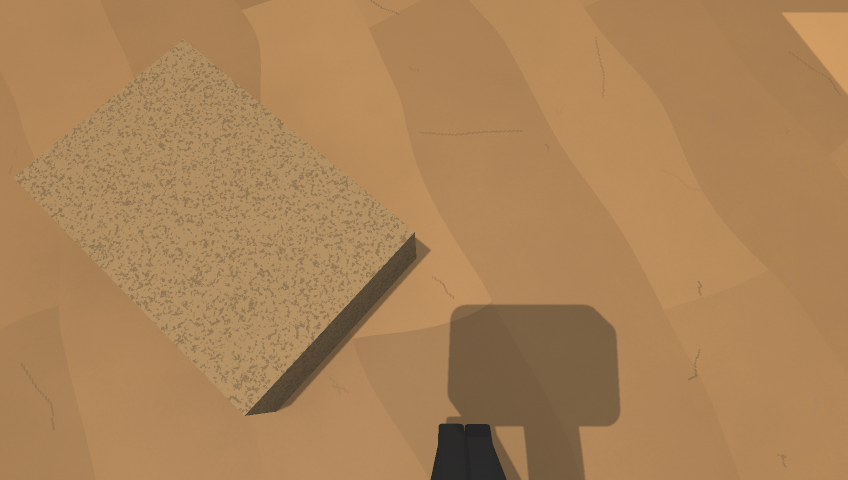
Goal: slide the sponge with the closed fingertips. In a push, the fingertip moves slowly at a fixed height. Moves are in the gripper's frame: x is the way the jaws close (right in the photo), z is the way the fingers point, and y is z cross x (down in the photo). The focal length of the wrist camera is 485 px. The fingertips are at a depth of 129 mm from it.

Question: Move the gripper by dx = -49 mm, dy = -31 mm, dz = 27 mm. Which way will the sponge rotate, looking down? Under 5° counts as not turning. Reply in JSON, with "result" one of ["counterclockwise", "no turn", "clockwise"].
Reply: {"result": "no turn"}
